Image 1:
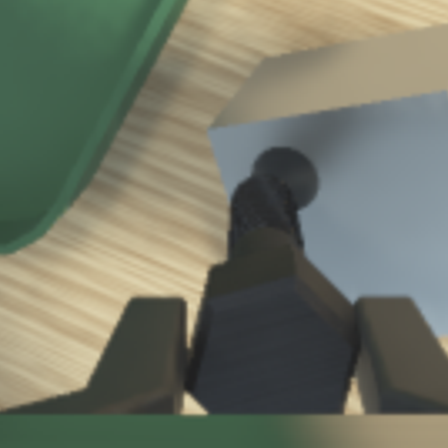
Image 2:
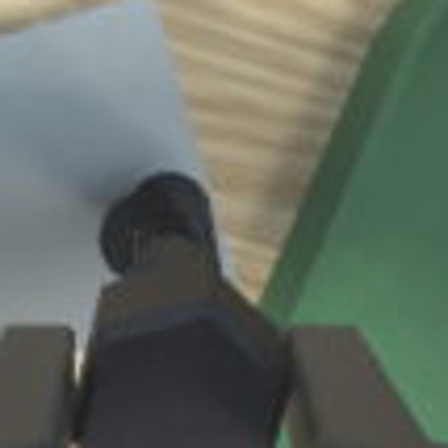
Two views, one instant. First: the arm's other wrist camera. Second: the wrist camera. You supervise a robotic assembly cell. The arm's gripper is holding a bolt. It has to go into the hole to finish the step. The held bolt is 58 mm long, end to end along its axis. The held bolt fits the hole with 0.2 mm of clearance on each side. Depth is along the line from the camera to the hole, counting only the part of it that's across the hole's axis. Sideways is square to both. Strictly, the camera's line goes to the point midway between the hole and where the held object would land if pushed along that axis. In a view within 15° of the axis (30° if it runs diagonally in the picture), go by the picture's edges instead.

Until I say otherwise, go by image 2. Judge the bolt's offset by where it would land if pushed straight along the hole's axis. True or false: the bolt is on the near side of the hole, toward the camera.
False

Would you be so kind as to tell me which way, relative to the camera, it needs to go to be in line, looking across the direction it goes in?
Toward the camera

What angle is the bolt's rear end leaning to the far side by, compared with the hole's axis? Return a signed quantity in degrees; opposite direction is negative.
-12.3

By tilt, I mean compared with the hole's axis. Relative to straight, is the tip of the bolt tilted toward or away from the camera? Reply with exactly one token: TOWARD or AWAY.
AWAY

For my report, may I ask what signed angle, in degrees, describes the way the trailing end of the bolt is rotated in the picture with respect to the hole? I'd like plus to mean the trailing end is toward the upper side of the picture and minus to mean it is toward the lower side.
-17.2°

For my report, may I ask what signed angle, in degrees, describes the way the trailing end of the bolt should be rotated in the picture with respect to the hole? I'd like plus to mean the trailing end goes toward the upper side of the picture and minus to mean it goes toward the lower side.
+17.2°
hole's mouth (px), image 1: (284, 179)
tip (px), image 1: (263, 206)
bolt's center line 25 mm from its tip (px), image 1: (266, 260)
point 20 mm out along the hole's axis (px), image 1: (252, 239)
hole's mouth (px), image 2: (141, 237)
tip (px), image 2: (169, 211)
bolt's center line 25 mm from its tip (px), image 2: (173, 279)
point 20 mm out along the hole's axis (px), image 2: (188, 256)
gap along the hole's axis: 3.7 mm
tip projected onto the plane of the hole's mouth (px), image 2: (160, 208)
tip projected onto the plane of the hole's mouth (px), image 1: (268, 196)

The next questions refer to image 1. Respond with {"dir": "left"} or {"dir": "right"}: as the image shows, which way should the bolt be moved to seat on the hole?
{"dir": "right"}

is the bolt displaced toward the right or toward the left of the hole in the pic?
toward the left
